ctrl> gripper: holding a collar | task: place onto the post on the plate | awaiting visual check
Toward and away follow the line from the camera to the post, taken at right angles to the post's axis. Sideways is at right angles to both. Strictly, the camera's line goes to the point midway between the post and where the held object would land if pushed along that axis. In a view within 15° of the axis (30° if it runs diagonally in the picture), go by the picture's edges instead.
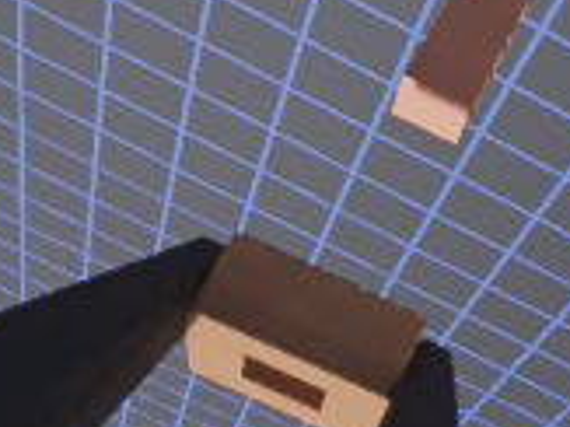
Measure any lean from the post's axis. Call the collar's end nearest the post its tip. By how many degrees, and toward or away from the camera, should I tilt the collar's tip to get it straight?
5 degrees, away from the camera.
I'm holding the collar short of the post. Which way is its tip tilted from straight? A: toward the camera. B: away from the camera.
A
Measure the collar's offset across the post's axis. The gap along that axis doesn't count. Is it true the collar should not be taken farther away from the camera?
Yes
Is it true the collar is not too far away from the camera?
No
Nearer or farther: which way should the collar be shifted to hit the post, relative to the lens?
Nearer
